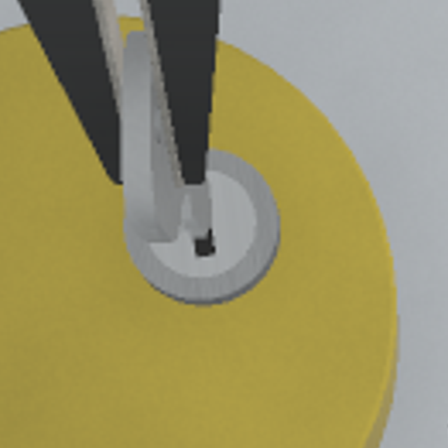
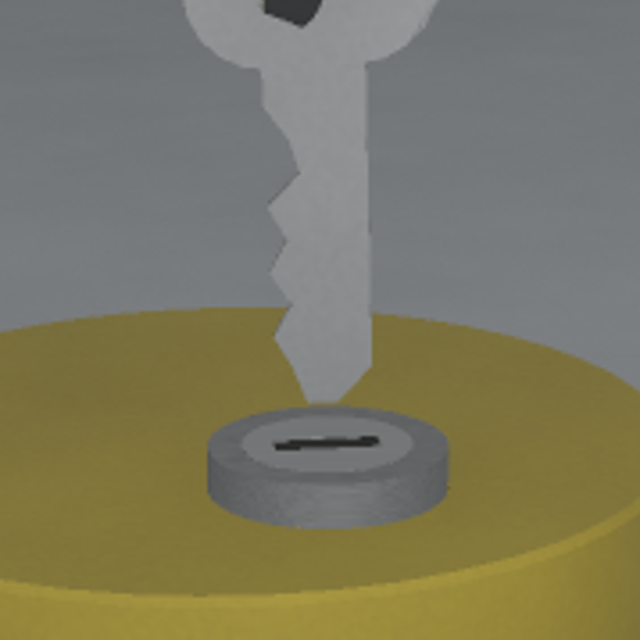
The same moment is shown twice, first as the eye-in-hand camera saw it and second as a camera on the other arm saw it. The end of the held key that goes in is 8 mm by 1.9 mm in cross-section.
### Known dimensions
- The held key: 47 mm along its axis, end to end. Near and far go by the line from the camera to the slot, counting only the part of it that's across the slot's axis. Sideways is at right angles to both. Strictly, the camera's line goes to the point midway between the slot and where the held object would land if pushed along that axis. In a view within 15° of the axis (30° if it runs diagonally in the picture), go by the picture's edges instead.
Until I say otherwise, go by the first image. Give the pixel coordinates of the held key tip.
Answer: [204, 217]
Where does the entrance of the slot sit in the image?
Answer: [200, 223]
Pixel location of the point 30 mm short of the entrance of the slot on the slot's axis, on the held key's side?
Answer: [165, 156]
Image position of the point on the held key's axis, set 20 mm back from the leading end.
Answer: [179, 179]
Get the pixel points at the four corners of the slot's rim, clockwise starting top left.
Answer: [185, 192], [205, 188], [216, 254], [196, 258]
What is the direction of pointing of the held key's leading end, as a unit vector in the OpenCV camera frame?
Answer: [0.03, 0.10, 0.99]
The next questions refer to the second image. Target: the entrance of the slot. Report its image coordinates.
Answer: [326, 443]
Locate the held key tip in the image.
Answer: [323, 399]
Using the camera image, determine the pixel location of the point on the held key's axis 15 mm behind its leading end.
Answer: [317, 219]
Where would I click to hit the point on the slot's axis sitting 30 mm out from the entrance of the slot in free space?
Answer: [329, 81]
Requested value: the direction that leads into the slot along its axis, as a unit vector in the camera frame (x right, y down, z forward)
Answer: [0.07, 0.92, 0.38]
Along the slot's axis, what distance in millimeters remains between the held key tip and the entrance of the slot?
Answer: 4.2 mm
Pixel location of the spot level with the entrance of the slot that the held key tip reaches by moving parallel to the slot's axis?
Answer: [322, 447]
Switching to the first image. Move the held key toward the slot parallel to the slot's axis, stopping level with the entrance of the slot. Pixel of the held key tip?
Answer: [208, 225]
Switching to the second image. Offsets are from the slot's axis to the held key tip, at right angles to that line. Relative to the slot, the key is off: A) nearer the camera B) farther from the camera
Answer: A
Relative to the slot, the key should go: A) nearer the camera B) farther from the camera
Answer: B
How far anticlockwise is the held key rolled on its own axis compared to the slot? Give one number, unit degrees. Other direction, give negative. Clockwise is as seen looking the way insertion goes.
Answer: -9
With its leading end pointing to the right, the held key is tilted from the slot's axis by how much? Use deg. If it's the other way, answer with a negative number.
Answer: 2
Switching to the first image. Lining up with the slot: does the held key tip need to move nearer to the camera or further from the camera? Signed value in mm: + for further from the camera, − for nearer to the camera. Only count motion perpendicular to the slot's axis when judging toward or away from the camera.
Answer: 0.7
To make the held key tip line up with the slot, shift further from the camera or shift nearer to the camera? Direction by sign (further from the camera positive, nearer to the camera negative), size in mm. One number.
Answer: 0.7
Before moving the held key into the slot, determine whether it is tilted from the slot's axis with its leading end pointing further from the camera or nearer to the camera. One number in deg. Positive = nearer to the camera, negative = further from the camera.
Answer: -1
